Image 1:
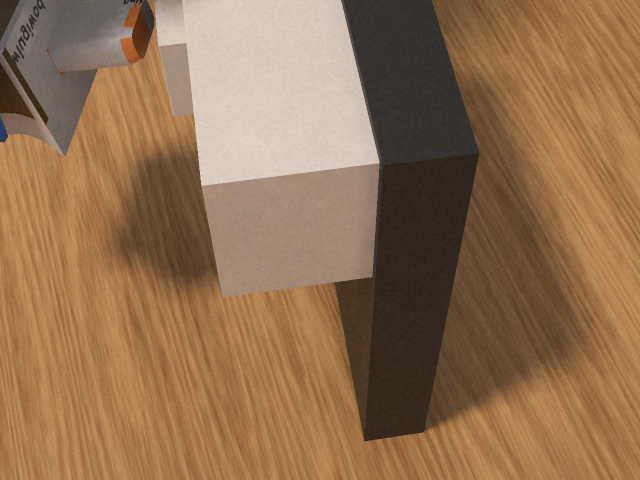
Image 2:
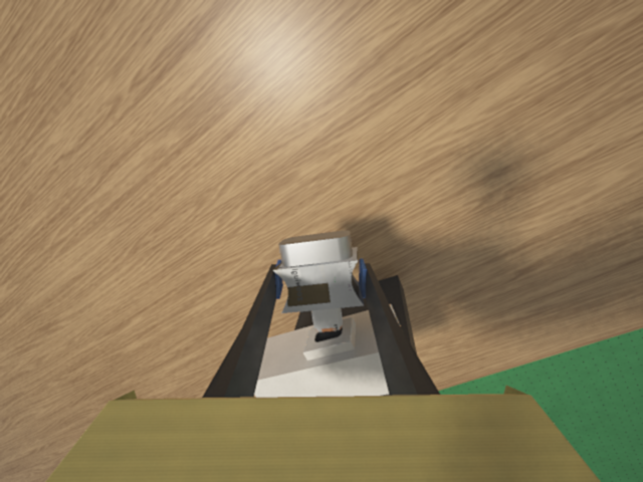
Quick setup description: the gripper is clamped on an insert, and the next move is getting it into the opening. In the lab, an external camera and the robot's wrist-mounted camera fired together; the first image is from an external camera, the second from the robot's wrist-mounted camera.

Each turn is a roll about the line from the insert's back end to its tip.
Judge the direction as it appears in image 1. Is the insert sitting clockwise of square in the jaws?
No
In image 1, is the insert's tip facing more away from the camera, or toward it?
Toward
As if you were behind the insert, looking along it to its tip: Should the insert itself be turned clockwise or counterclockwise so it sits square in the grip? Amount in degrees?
Counterclockwise, 6°
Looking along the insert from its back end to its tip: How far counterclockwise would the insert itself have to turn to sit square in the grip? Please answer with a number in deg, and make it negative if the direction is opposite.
+6
